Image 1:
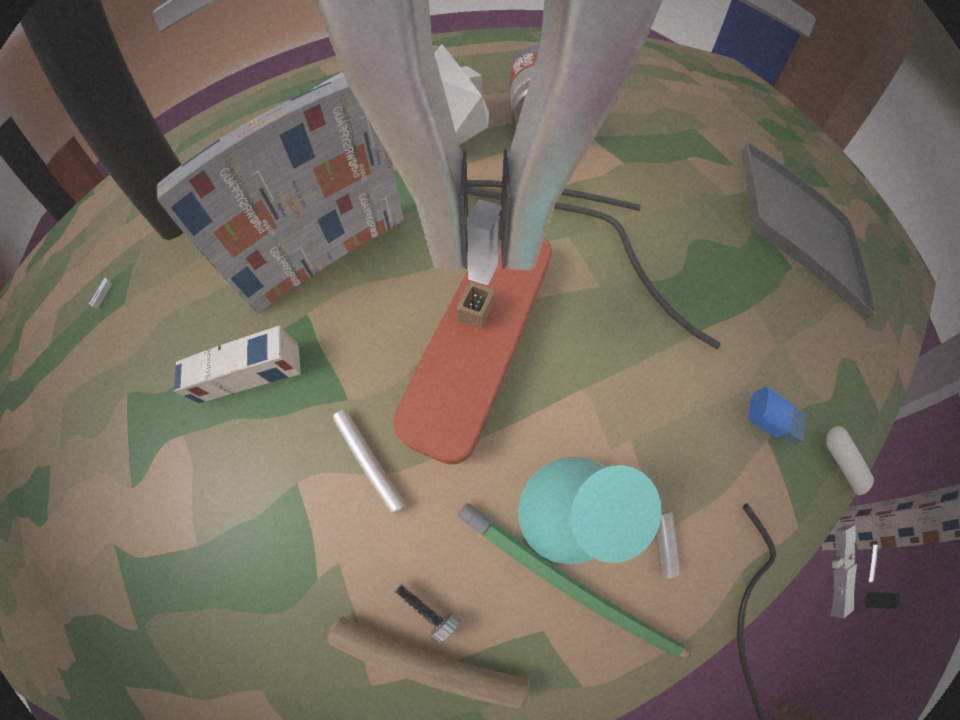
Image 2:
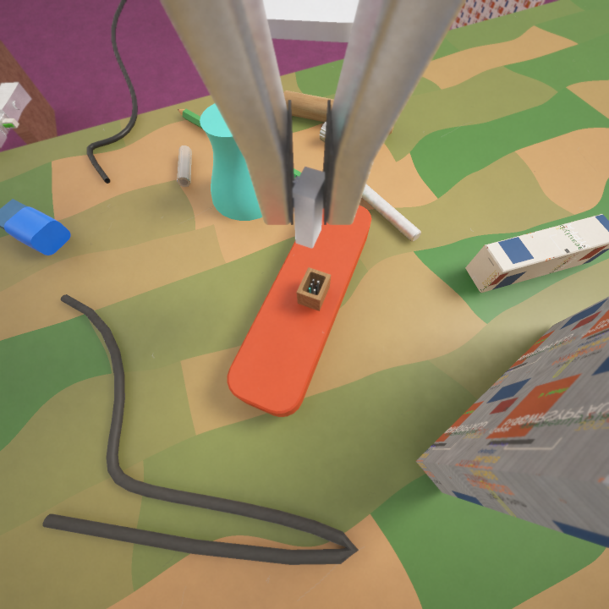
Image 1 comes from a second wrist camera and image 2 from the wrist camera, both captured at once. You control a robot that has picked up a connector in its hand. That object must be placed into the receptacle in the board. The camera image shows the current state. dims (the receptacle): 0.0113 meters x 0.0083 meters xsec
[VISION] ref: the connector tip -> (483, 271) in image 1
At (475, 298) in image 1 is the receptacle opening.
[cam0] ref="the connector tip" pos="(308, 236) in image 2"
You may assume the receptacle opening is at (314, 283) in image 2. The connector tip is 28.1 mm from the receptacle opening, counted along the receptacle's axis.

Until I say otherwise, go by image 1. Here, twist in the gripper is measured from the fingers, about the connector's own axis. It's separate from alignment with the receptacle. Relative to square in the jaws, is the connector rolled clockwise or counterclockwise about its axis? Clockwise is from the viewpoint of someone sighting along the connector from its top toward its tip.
clockwise

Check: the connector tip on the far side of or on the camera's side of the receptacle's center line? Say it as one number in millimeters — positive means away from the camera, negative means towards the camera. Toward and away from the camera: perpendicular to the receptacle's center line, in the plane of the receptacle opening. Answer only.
-5.9

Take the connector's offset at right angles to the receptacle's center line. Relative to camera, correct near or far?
Far

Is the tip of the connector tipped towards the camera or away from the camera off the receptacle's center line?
towards

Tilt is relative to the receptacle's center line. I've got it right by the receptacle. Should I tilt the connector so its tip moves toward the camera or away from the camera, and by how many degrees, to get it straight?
Tip away from the camera, 2°

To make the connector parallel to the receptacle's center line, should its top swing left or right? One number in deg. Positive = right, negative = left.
1
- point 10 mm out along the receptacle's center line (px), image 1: (476, 286)
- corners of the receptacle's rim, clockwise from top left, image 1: (472, 285), (489, 292), (479, 312), (461, 306)
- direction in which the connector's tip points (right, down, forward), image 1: [0.00, 0.40, 0.92]
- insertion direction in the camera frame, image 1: [-0.02, 0.38, 0.93]
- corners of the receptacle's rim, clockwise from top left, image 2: (310, 271), (326, 276), (317, 296), (301, 290)
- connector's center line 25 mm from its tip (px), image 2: (309, 189)
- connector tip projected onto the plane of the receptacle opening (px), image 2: (309, 272)
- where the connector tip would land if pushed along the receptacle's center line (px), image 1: (481, 310)
